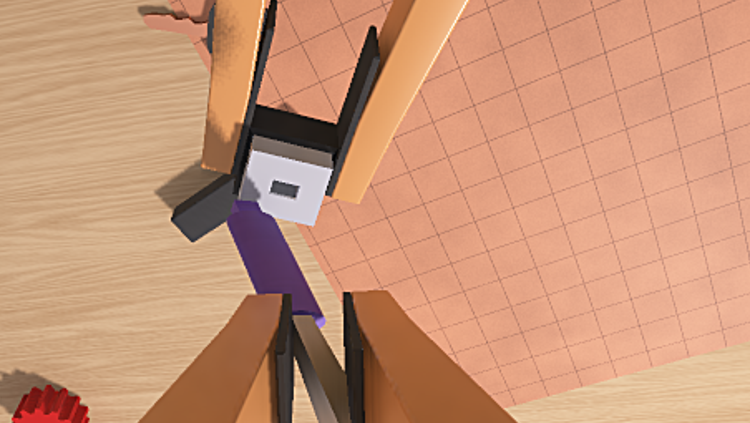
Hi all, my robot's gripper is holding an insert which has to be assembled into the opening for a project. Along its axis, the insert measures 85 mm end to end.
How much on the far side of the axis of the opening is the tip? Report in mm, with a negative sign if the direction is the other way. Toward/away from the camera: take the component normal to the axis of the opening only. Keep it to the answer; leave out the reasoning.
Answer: 5
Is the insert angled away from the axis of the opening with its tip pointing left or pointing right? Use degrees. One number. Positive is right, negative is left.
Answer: -19
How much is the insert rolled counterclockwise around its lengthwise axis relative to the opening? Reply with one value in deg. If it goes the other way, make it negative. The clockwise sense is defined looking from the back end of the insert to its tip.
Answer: -3
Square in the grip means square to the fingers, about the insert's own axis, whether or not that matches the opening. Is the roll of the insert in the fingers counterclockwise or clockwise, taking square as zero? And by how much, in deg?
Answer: clockwise, 21 degrees
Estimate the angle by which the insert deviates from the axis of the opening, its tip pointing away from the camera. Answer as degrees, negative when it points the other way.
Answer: -3
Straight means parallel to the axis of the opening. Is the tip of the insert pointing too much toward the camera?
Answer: Yes
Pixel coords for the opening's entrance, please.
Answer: (284, 189)
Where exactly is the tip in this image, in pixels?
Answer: (243, 205)
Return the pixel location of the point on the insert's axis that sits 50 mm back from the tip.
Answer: (306, 341)
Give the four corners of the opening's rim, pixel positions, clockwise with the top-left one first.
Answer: (273, 180), (298, 186), (294, 198), (269, 192)
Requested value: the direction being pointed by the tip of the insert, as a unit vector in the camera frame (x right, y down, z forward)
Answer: [-0.32, -0.64, 0.70]
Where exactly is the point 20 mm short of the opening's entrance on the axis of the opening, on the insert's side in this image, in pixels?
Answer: (282, 233)
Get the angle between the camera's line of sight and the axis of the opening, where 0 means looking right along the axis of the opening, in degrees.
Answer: 31 degrees
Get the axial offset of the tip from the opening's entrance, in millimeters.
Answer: 1 mm
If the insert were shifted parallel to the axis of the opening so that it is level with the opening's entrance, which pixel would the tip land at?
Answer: (244, 203)
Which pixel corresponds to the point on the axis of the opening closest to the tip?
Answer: (283, 192)
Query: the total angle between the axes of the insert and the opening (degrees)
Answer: 19 degrees
